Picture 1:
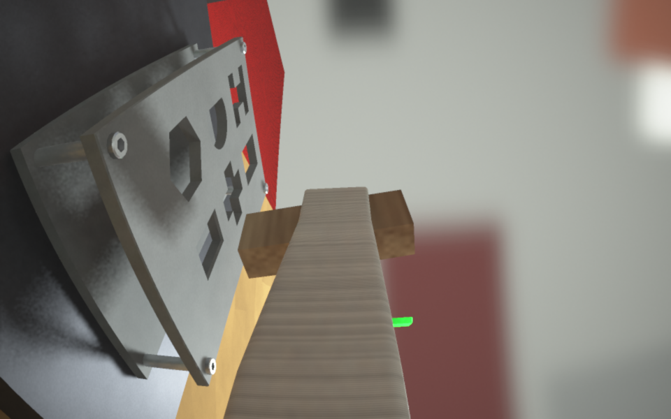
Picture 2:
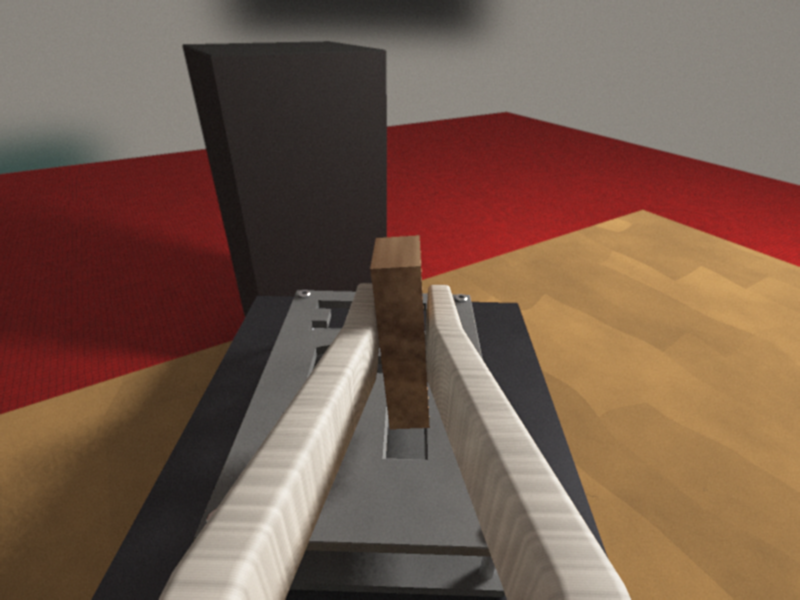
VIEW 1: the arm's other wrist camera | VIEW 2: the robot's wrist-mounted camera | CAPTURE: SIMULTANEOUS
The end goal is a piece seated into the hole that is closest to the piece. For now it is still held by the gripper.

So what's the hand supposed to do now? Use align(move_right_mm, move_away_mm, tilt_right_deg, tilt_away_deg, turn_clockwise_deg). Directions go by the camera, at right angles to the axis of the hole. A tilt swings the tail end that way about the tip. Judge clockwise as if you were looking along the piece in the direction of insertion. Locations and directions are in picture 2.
align(-1.0, 0.3, 5, -4, 0)

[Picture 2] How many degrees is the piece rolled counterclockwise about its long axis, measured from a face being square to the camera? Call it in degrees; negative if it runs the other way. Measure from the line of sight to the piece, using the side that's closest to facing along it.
-4
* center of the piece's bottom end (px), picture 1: [247, 245]
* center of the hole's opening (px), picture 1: [211, 243]
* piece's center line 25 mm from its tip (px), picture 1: [314, 235]
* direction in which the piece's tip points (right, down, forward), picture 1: [-0.99, 0.16, 0.04]
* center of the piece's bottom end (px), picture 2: [409, 405]
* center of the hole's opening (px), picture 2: [405, 431]
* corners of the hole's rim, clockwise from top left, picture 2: [388, 407], [424, 408], [425, 458], [385, 456]
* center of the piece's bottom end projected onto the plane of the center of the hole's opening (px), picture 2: [408, 432]
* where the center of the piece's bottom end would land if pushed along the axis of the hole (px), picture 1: [211, 246]
